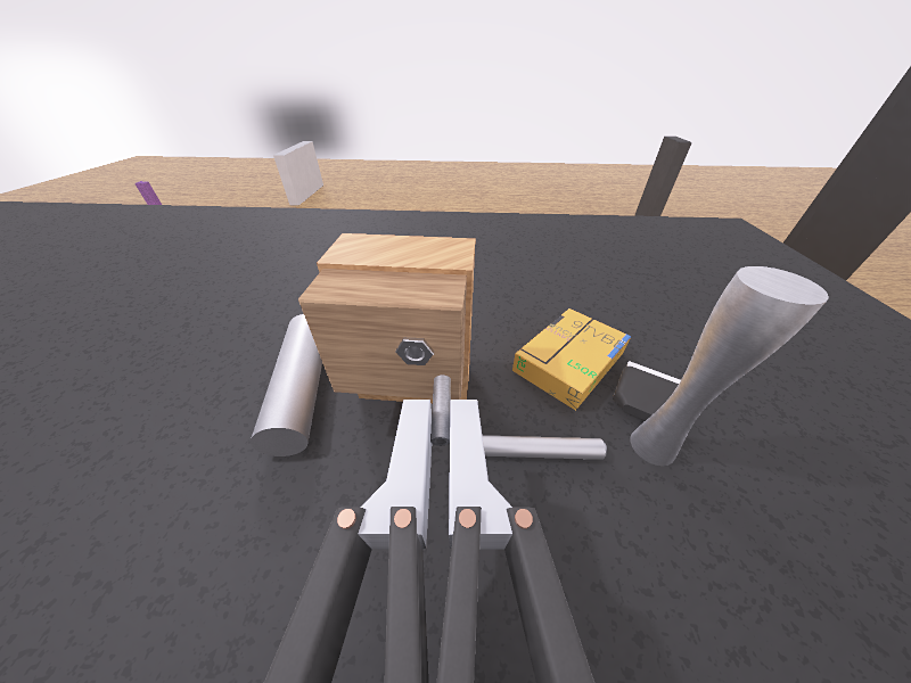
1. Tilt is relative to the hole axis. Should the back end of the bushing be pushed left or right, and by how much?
Left, 6°
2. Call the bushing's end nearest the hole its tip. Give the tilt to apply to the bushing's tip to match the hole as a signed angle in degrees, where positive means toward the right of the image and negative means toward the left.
+6°
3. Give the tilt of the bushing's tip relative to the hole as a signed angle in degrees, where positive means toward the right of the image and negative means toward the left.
-6°
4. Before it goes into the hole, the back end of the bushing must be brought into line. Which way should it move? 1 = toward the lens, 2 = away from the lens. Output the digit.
1
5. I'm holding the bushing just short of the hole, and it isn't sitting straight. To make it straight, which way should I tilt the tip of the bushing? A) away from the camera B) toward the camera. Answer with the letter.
A
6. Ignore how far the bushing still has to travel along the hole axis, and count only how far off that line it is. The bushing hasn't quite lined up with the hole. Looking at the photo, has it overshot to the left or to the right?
It has overshot to the right.
